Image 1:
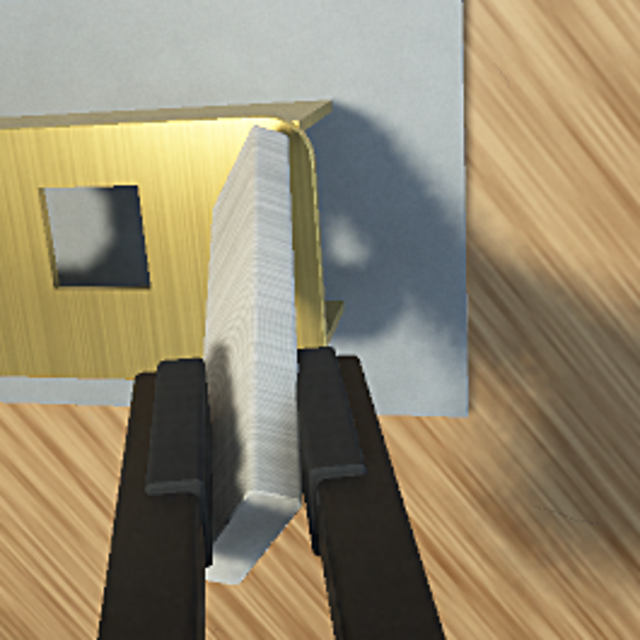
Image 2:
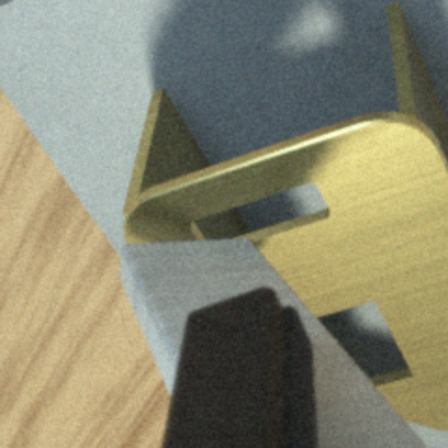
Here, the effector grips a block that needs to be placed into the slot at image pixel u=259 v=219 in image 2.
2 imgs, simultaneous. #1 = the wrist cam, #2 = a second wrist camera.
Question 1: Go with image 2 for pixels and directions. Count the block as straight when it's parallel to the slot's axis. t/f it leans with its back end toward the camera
true
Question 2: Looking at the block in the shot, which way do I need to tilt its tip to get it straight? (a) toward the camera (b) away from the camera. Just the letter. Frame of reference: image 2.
a
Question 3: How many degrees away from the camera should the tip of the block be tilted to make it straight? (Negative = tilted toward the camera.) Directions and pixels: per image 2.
-24.0°
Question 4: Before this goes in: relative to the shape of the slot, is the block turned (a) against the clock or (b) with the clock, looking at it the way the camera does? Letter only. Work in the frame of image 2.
b
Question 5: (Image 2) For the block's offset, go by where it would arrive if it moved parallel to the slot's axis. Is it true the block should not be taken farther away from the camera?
Yes
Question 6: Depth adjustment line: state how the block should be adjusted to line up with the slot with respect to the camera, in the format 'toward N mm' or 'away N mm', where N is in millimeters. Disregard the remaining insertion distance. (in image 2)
toward 8.3 mm
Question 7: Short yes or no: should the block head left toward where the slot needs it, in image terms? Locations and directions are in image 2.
No
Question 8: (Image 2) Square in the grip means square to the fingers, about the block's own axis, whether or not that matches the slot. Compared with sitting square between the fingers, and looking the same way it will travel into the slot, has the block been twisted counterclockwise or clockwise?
clockwise
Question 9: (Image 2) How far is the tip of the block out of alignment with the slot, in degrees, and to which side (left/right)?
16.5 degrees, left
